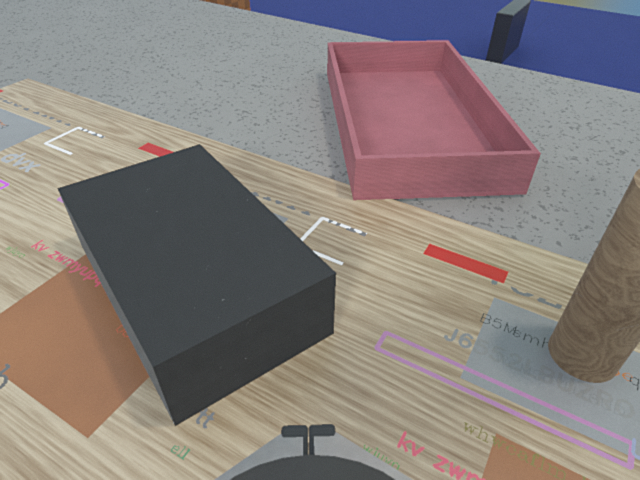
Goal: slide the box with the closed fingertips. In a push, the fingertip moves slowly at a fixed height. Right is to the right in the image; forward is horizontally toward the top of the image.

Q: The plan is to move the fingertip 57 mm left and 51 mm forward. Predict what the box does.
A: It slides, and turns clockwise by about 15° (seen from above).

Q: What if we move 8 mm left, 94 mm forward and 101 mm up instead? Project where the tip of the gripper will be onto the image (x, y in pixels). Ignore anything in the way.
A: (289, 34)

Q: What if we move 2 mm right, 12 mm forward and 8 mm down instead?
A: (315, 417)
